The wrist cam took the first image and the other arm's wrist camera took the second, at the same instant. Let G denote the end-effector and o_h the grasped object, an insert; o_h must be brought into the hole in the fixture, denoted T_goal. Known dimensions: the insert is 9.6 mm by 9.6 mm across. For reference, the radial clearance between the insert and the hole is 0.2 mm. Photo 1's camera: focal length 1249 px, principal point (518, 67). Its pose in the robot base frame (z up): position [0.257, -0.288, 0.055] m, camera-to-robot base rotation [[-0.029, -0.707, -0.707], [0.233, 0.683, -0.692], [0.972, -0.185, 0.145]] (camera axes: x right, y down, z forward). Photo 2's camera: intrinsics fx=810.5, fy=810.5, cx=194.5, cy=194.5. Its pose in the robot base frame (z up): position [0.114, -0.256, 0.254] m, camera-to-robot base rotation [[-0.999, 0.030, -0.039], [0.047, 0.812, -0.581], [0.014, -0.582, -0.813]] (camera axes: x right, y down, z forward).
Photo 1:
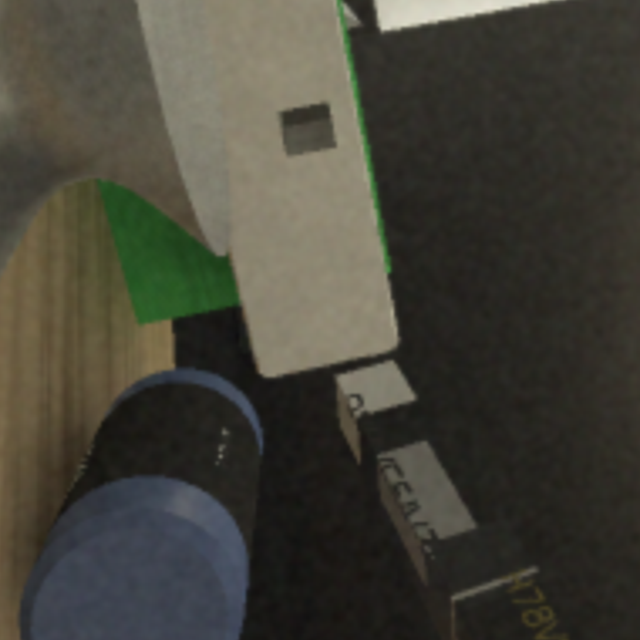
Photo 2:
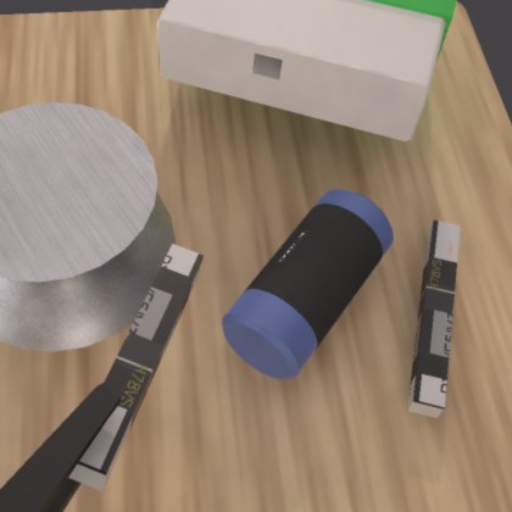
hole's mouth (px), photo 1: (307, 129)
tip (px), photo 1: (373, 396)
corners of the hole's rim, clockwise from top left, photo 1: (276, 111), (328, 101), (337, 147), (286, 157)
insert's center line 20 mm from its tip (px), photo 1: (424, 489)
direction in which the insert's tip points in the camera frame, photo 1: [-0.41, -0.33, 0.85]
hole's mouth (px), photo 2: (267, 66)
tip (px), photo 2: (185, 260)
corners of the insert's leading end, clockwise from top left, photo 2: (172, 243), (203, 255), (198, 276), (167, 265)
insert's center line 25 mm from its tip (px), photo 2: (155, 324)
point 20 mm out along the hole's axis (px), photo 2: (250, 106)
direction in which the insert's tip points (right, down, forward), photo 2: [0.31, -0.63, 0.71]
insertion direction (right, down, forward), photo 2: [0.33, -0.77, 0.55]
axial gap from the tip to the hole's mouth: 87.0 mm
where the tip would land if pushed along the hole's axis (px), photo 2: (268, 58)
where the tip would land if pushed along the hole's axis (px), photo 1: (328, 126)

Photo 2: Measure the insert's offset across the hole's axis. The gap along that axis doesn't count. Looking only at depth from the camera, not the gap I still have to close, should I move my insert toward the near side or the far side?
Toward the far side.

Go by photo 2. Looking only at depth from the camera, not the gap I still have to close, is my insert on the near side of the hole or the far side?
It's on the near side.

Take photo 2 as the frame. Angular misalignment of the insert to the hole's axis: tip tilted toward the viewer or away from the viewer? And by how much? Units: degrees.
12° away

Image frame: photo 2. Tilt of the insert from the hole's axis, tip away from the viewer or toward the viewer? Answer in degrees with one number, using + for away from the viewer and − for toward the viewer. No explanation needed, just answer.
+12

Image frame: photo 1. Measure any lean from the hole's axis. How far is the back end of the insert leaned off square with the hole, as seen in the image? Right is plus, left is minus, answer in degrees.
12°

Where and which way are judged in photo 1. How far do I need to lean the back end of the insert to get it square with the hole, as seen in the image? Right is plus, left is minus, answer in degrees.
-12°
